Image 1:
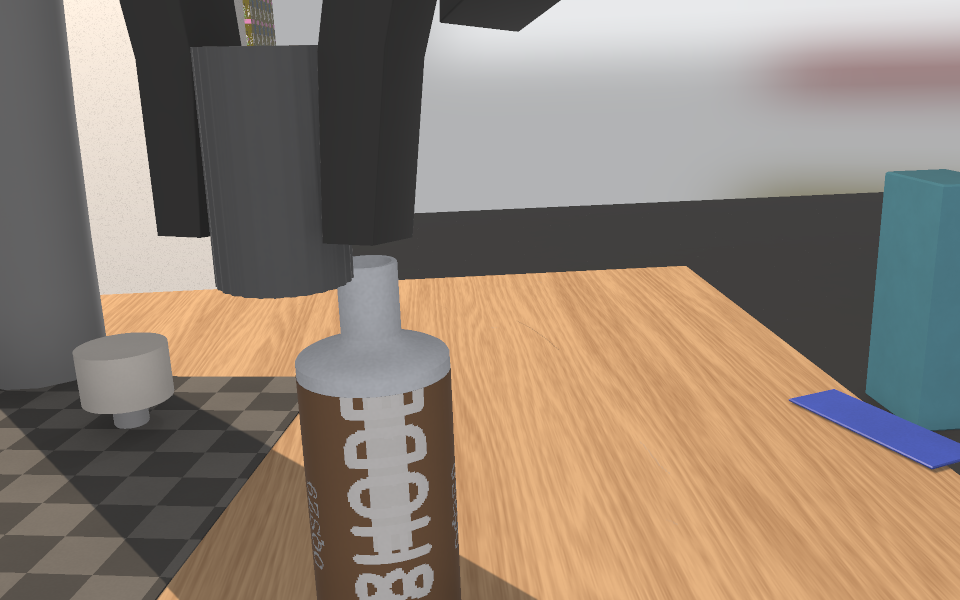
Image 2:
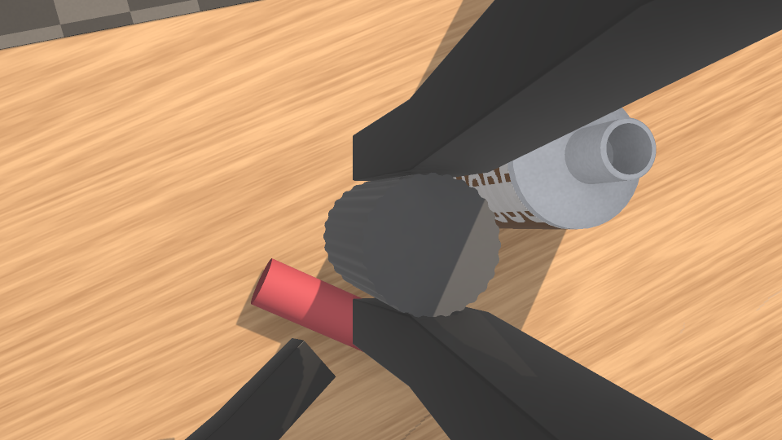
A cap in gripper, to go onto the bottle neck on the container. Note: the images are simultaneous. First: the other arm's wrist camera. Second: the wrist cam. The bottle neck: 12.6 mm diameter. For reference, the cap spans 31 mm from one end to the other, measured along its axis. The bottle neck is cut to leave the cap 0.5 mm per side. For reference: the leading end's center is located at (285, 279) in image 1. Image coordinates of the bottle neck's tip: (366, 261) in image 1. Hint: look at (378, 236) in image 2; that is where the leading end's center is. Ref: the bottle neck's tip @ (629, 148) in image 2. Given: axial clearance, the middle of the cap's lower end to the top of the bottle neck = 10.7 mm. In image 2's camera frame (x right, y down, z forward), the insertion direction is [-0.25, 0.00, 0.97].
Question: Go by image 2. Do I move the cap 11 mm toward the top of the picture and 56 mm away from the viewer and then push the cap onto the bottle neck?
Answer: Yes. It's already straight, so go ahead.
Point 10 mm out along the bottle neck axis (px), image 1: (362, 213)
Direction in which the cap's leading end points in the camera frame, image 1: [0.02, 0.96, 0.29]
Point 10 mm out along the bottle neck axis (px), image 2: (659, 143)
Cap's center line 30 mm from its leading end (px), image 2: (430, 245)
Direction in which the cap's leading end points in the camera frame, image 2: [-0.24, -0.03, 0.97]
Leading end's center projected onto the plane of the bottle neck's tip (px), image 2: (364, 235)
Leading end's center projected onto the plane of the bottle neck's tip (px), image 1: (292, 352)

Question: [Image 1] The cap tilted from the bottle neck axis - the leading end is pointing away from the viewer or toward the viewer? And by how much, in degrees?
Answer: Away, 1°

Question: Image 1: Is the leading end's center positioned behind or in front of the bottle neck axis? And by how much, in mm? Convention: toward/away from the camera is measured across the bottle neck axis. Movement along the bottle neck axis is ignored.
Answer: In front, 56 mm
